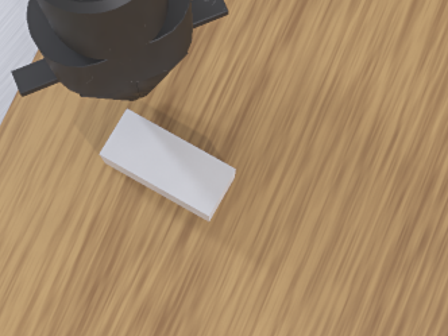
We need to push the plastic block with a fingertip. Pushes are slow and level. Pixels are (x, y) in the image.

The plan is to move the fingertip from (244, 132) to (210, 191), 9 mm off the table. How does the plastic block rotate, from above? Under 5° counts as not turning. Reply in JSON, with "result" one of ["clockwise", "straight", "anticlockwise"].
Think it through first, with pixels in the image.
In the image, it goes mostly down.
The center of mass is at (168, 166).
The push's line passes right of the center of mass.
Pushing down, right of the center of mass, turns it clockwise.
Answer: {"result": "clockwise"}
